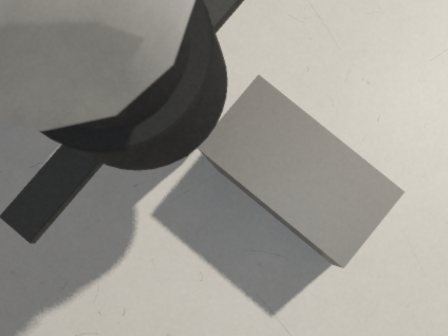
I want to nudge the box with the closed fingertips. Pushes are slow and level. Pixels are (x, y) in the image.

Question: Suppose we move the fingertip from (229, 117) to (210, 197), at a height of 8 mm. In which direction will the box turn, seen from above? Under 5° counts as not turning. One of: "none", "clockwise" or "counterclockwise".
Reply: counterclockwise
